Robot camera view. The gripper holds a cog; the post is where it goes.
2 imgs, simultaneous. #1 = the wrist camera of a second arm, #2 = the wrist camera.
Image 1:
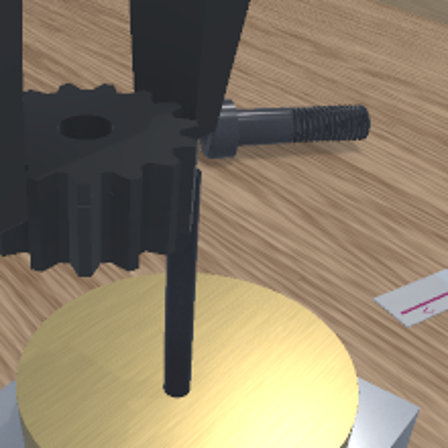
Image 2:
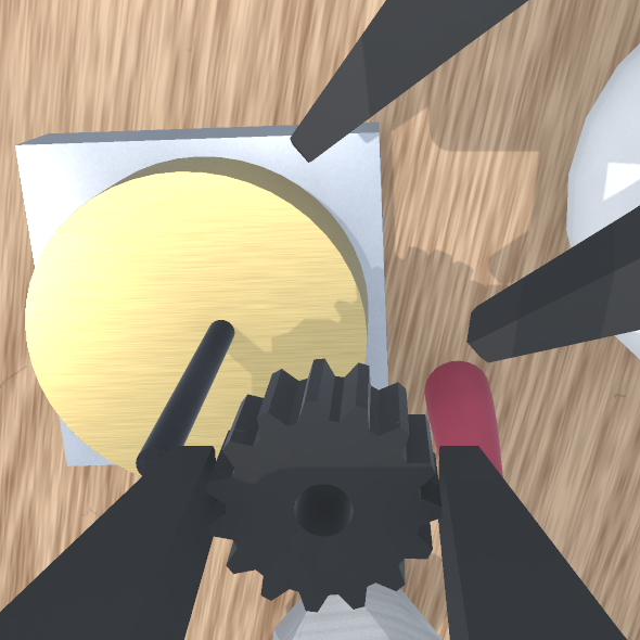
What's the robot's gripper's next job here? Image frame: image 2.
Tilt the cog's back end 2 degrees to the far side, pivoting on its leading end. Shift the cog 29.3 mm left and 16.2 mm to the far side. Then push it straight on.

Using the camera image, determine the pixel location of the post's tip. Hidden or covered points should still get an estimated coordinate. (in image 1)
(185, 172)

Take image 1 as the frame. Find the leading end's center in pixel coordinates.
(85, 211)

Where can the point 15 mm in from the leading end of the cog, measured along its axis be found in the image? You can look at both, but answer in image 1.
(85, 131)

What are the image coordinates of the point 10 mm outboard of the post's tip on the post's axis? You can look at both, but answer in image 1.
(186, 128)

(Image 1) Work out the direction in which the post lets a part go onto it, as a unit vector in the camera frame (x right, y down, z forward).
[-0.05, 0.84, 0.54]

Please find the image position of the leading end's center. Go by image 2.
(330, 456)

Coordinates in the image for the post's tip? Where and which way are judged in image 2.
(154, 464)

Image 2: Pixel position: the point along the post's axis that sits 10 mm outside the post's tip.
(137, 497)

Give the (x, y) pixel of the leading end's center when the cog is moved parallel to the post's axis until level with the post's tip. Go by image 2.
(333, 434)

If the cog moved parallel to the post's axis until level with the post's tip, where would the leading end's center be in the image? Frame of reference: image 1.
(87, 247)
